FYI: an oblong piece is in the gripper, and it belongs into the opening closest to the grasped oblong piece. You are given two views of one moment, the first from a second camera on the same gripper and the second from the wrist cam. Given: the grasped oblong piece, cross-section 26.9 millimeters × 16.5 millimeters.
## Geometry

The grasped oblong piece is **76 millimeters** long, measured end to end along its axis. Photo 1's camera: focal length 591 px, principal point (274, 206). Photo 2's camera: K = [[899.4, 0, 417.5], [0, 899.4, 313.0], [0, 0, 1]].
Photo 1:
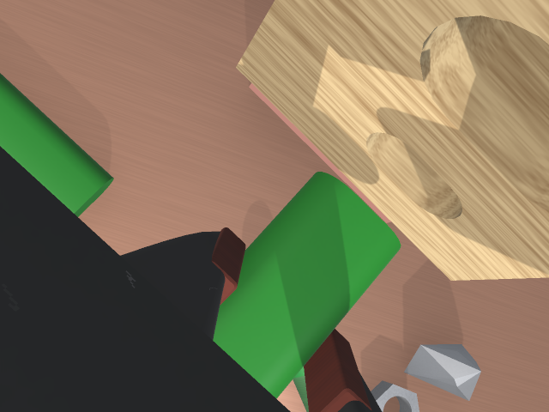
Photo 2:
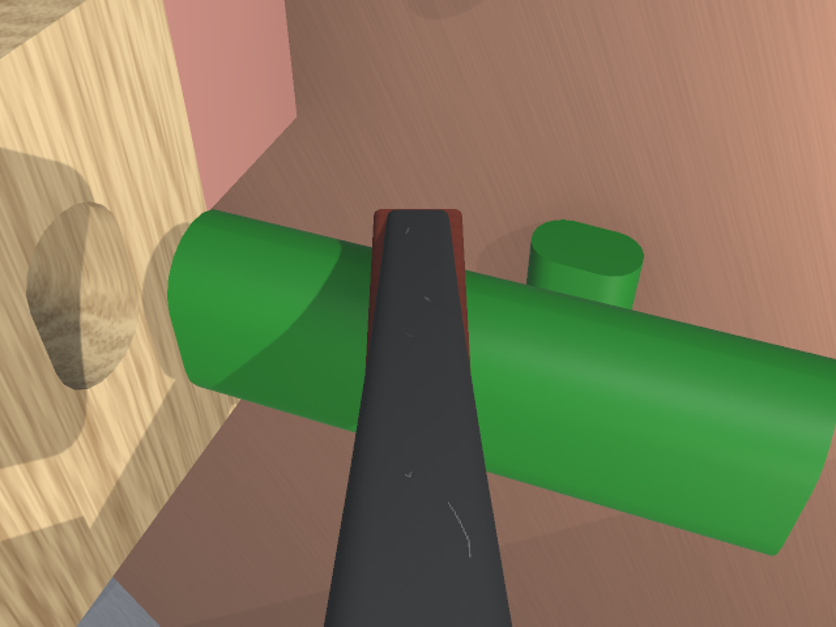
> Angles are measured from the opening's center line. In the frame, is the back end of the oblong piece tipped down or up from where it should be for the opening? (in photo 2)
up
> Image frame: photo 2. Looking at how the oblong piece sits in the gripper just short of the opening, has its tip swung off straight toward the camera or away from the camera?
Its tip has swung 2° toward the camera.
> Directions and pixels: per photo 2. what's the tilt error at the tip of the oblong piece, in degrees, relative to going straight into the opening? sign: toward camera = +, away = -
+2°
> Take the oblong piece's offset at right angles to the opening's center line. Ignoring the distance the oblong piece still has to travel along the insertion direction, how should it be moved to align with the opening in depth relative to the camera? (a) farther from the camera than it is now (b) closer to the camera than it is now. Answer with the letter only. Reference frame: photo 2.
b
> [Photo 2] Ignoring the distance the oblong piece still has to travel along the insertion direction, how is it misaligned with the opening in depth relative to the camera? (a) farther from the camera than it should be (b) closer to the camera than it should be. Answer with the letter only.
a
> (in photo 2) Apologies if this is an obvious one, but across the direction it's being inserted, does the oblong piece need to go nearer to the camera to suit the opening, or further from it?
nearer
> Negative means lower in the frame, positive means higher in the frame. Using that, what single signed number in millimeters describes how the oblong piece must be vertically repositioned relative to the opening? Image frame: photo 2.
-4.7 mm
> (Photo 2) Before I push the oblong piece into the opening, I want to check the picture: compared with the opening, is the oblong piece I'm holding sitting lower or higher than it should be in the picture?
higher
